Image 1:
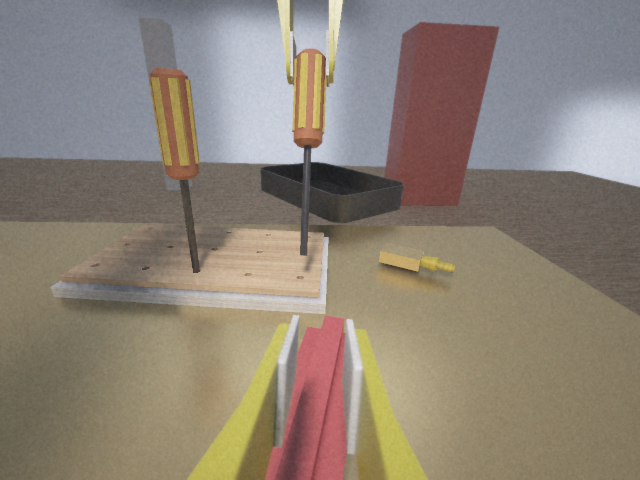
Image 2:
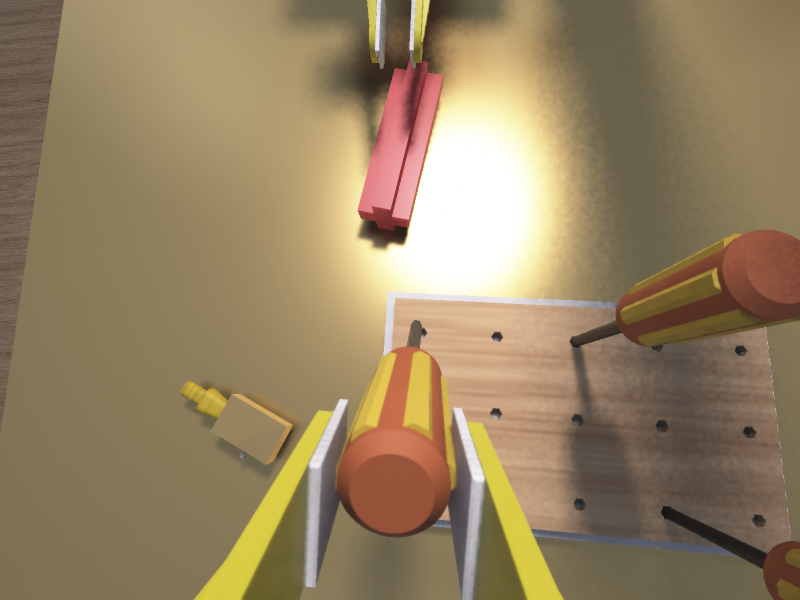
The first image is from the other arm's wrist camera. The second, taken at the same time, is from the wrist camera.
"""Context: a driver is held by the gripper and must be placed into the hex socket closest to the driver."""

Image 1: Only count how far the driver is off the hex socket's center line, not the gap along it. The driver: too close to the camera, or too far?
Too close
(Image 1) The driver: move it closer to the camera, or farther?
Farther
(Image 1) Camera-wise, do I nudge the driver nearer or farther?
farther
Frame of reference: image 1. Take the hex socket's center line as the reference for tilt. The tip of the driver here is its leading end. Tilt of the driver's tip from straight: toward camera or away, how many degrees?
Toward, 21°
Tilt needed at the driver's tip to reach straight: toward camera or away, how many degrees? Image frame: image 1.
Away, 21°
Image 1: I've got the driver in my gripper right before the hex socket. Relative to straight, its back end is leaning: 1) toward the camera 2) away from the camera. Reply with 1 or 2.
2
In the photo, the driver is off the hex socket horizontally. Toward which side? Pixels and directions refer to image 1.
The right side
